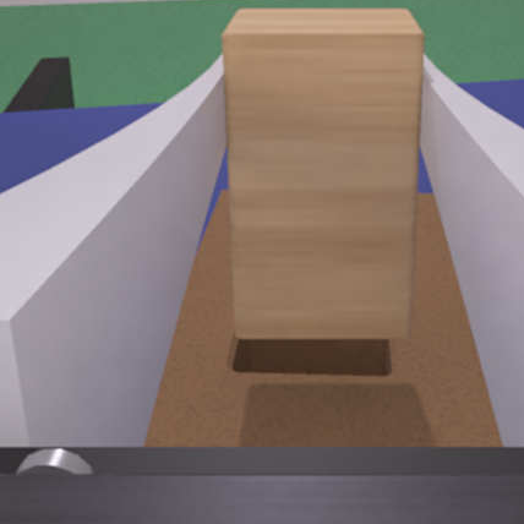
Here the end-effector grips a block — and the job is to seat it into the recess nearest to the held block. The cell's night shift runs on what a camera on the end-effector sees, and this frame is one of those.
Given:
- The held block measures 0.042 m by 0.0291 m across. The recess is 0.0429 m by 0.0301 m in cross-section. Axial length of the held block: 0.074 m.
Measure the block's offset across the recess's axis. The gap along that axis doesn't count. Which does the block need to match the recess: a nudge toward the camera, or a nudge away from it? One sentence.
It needs a nudge away from the camera.
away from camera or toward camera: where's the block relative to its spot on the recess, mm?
toward camera, 14.6 mm
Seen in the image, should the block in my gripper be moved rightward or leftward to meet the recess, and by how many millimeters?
Leftward, 2.5 mm
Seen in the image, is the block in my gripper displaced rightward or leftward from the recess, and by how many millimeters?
Rightward, 2.5 mm
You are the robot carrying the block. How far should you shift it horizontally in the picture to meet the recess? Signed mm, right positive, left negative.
-2.5 mm
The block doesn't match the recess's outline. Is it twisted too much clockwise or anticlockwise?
anticlockwise
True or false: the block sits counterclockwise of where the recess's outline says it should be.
True.
